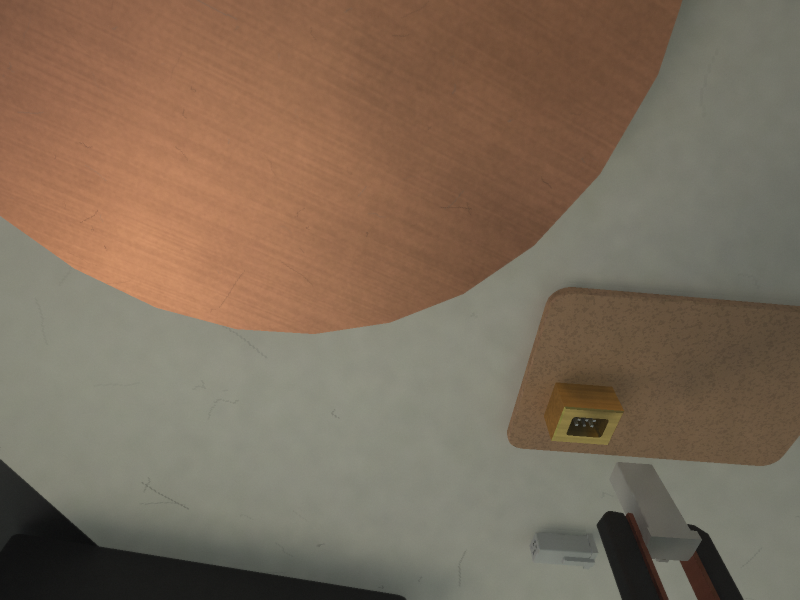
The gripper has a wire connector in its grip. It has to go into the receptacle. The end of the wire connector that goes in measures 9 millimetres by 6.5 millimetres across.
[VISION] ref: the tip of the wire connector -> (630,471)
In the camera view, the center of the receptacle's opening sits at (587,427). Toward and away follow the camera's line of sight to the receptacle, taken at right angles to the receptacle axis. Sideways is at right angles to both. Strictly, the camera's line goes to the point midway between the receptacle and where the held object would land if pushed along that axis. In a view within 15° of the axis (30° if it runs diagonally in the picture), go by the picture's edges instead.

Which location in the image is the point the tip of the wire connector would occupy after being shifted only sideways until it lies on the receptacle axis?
(600,460)
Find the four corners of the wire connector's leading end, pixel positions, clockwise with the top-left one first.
(616,460), (652,463), (643,482), (608,479)
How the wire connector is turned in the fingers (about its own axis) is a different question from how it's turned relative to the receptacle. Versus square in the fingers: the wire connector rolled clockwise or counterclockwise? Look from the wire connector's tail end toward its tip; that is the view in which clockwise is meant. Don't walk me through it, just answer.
counterclockwise
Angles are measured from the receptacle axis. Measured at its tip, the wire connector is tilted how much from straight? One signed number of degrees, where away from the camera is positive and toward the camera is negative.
+4°
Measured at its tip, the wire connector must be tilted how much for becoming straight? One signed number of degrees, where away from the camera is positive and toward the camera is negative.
-4°
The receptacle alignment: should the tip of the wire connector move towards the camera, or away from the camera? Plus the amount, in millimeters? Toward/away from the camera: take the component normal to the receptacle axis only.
7.2 mm towards
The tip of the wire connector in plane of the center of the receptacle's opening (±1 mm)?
no
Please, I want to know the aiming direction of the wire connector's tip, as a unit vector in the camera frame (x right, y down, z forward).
[0.01, -0.47, 0.88]
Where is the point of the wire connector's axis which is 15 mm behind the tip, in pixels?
(658,526)
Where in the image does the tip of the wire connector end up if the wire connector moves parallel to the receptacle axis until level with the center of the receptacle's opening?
(615,438)
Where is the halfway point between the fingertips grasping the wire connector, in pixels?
(649,522)
